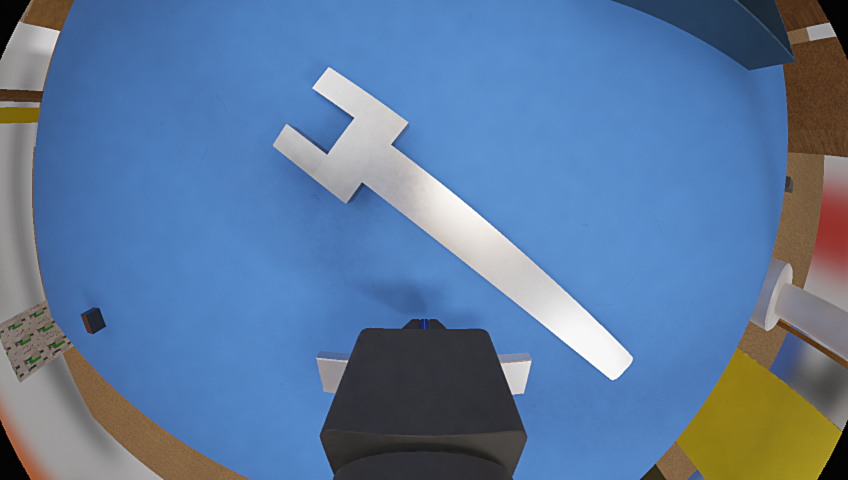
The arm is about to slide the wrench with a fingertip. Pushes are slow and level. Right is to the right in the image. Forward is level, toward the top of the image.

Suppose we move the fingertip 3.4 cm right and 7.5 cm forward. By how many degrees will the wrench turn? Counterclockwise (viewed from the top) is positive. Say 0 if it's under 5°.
-13
